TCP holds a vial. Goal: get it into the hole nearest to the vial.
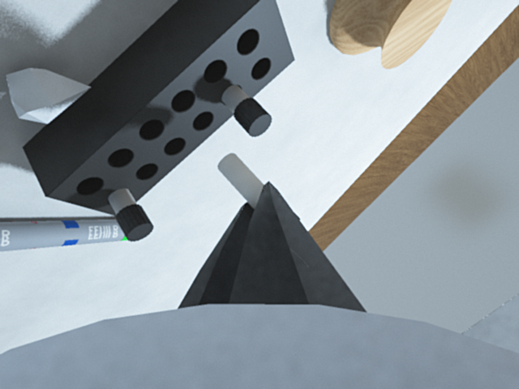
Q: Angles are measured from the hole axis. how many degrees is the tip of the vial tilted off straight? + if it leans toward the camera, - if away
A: +10.8°
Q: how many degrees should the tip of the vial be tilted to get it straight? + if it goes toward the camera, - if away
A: -10.8°
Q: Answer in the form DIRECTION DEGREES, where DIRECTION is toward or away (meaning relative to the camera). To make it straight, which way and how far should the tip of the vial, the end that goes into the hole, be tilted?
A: away 10.8
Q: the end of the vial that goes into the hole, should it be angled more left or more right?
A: right
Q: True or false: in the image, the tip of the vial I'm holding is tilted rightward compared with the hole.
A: False
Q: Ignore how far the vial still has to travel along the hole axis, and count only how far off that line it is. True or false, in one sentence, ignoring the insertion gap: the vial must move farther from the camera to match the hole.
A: True, it must move farther from the camera.
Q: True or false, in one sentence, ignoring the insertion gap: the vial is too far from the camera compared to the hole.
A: False, it is not too far from the camera.
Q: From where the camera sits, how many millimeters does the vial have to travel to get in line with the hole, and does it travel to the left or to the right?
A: 3.9 mm, to the right
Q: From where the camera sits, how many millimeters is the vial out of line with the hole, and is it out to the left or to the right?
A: 3.9 mm, to the left
